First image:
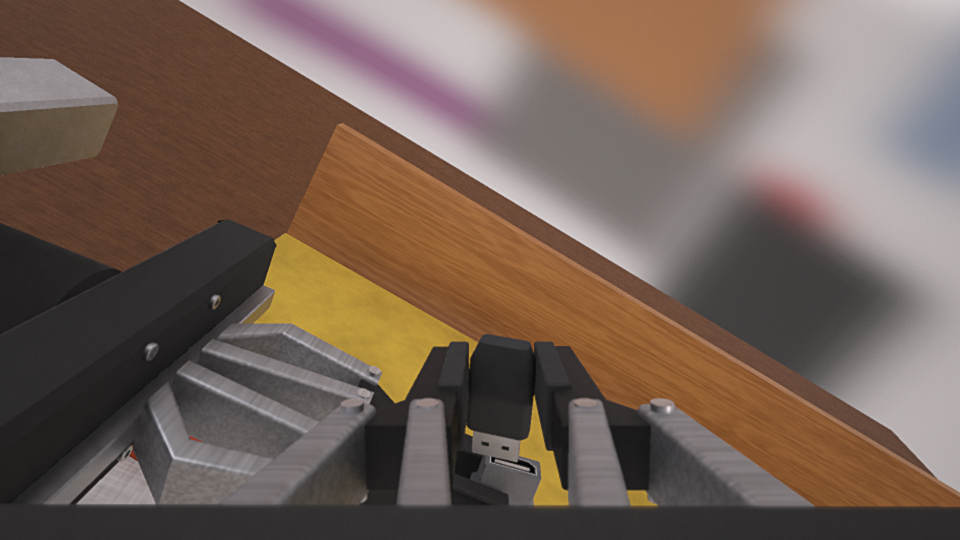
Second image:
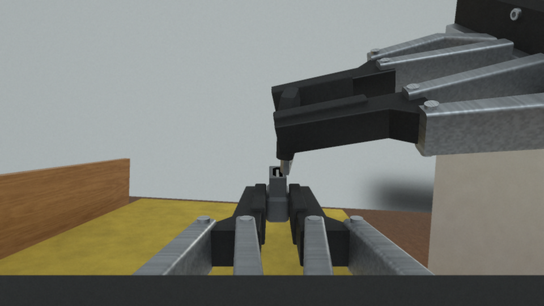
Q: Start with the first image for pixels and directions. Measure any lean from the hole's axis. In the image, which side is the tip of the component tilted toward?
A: Right
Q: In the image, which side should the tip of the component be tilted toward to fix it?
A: Left
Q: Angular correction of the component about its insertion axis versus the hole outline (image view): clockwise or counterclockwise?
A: counterclockwise
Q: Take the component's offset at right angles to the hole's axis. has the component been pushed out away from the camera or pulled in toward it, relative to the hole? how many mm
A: pulled in toward the camera, 6 mm
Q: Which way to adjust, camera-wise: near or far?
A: Far.
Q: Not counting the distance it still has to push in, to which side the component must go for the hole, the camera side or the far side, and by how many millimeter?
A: To the far side, 6 mm.
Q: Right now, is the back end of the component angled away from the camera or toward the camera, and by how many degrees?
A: Toward the camera, 4 degrees
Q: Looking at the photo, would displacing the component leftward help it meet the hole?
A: No
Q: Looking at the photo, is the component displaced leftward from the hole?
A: Yes
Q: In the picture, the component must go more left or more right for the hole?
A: More right
